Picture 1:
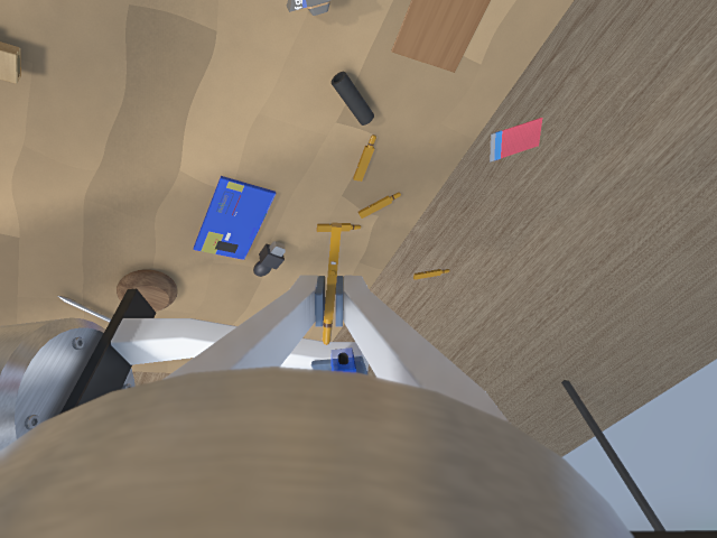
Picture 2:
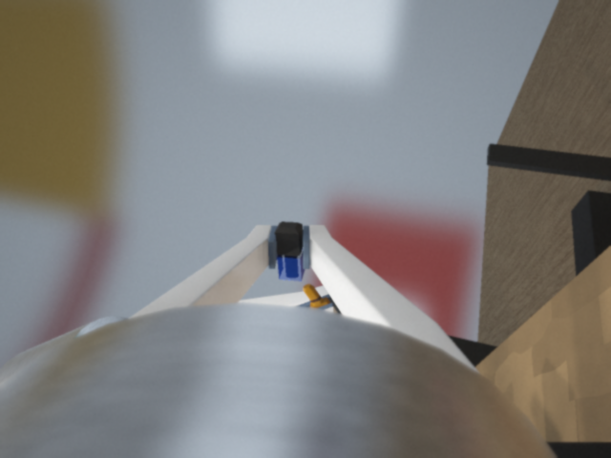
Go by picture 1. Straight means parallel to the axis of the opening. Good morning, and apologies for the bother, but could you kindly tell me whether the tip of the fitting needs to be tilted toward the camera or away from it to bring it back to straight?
Away
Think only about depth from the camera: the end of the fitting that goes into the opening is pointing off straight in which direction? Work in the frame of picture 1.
Toward the camera
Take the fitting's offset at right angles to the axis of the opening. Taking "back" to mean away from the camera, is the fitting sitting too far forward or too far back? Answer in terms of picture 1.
too far back
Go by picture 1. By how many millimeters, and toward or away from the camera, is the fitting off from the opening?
6.4 mm away from the camera.
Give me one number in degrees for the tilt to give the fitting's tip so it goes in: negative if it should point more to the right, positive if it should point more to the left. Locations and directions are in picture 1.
-6°
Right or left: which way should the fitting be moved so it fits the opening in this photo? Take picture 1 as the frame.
right
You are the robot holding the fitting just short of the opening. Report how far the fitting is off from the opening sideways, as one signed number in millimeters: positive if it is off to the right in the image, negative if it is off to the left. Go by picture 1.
-5.7 mm
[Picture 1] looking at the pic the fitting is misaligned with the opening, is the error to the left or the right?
to the left
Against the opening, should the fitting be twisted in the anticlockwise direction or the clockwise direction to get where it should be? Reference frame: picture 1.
anticlockwise
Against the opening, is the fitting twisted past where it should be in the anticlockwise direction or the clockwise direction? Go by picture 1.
clockwise
